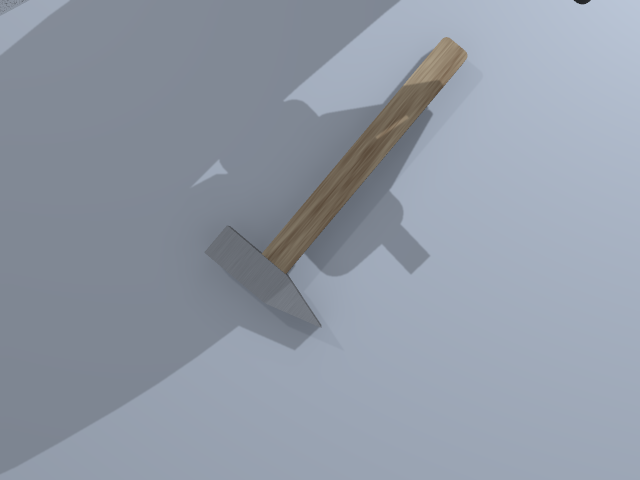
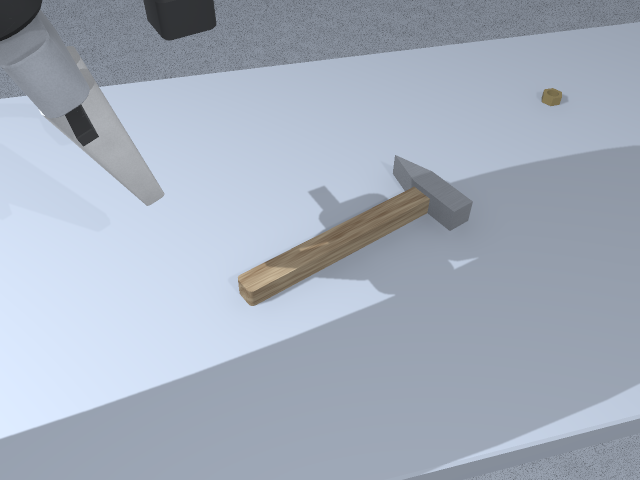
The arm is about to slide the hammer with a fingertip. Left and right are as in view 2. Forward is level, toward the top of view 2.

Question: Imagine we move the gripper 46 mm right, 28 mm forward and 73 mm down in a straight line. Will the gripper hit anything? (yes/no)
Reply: no
